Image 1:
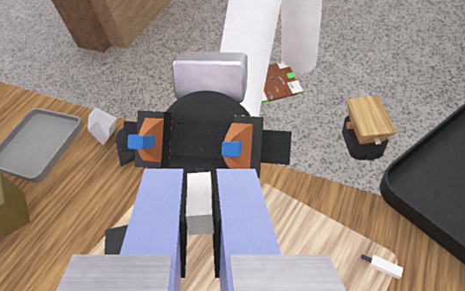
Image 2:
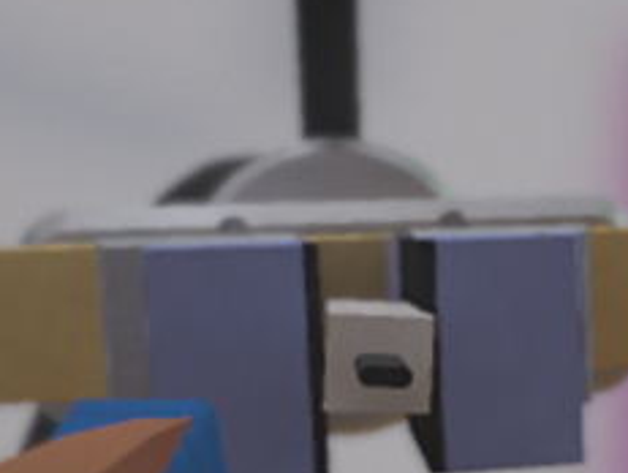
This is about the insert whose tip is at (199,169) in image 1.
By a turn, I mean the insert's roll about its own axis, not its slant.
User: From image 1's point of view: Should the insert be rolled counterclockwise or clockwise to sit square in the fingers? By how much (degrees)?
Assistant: 5° clockwise
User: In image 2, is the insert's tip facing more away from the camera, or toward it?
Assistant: Toward
